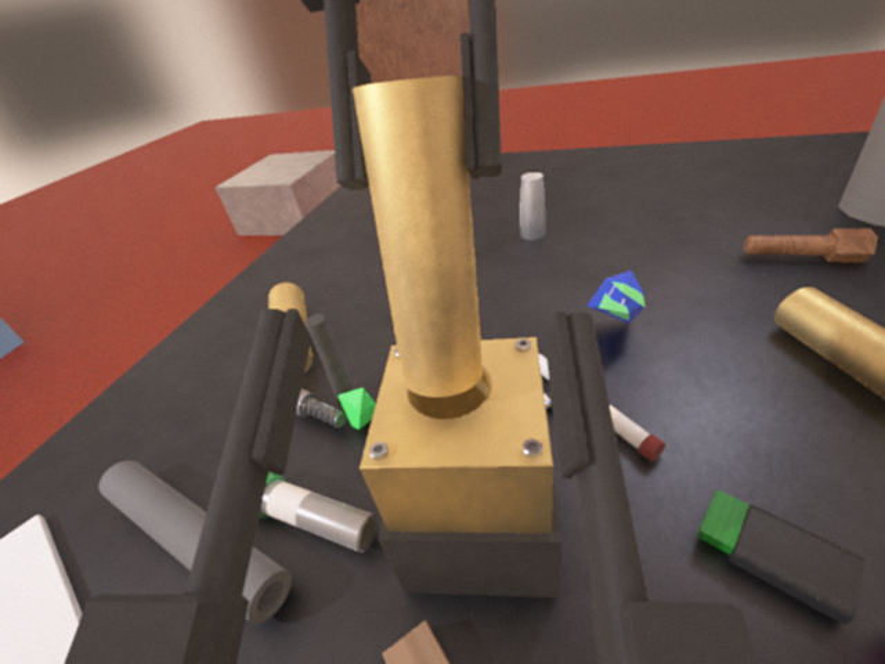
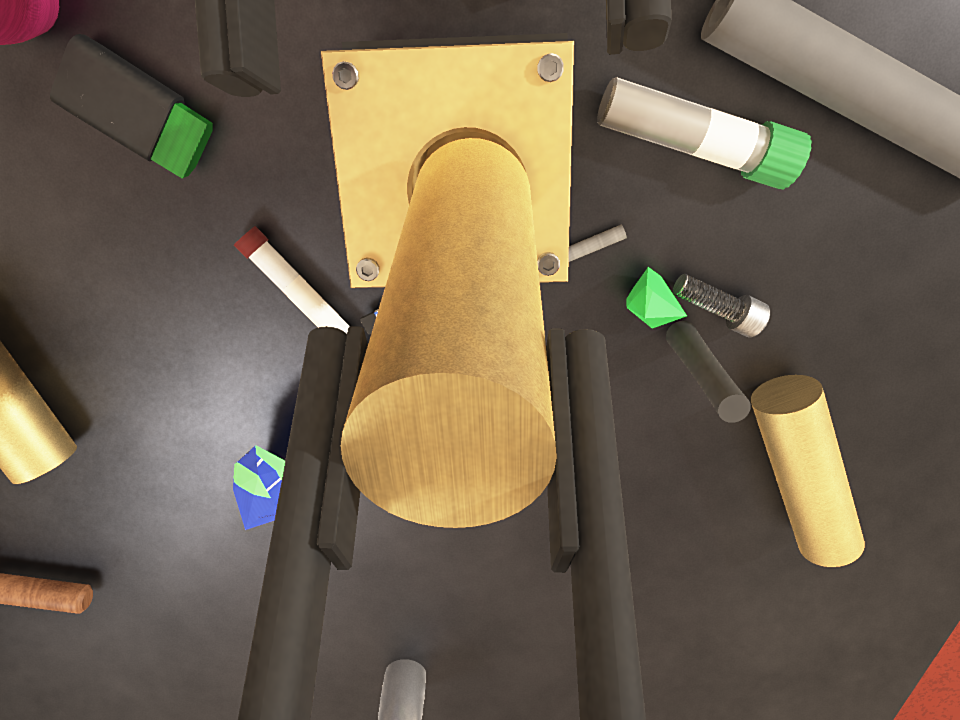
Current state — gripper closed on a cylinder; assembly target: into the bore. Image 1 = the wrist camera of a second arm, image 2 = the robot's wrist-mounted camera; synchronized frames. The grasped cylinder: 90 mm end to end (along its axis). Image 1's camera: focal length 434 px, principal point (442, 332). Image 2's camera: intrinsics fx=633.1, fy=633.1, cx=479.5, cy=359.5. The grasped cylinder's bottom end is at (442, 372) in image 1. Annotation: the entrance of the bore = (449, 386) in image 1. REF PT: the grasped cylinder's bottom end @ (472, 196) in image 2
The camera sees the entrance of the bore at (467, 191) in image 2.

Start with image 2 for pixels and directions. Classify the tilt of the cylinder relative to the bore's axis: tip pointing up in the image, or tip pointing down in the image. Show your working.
Tip at (472, 196)
50 mm back along its center line: (463, 301)
If it were straight, that would be at (467, 250)
The difference has a component of 52.8 px down in the image
At about 5.37 px/mm, that's 52.8 / 5.37 = 9.8 mm
Its back end leans asin(9.8 / 50) = 11° that way, so its tip points up in the image
Answer: up
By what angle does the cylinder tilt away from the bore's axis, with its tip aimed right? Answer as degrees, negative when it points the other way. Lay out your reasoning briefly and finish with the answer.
Tip at (472, 196)
50 mm back along its center line: (463, 301)
If it were straight, that would be at (467, 250)
The difference has a component of 4.7 px left
At about 5.58 px/mm, that's 4.7 / 5.58 = 0.8 mm
Its back end leans asin(0.8 / 50) = 1° that way, so its tip points right
Answer: 1
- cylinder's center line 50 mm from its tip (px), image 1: (425, 234)
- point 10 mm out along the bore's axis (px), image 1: (445, 366)
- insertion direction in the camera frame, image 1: [0.14, 0.77, 0.62]
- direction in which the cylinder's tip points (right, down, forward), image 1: [0.10, 0.88, 0.46]
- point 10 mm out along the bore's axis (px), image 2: (466, 199)
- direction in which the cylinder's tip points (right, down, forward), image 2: [0.03, -0.59, 0.81]
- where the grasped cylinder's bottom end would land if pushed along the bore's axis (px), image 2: (473, 191)
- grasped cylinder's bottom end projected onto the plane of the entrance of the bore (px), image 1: (445, 386)
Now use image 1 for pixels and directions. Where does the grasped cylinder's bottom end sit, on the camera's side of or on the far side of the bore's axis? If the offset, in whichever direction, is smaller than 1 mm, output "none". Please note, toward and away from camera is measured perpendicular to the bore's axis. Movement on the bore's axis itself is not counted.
none
